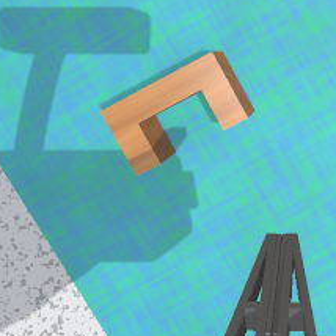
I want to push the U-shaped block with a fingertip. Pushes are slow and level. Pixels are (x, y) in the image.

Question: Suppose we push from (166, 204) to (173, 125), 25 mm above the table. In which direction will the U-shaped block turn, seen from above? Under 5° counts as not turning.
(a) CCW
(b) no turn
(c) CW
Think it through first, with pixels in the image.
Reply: In the image, it goes mostly up.
The center of mass is at (178, 104). Projected to the push's height, it's at (173, 106).
The push's line passes through the center of mass.
Pushing up, through the center of mass, slides it with almost no turn.
Answer: b
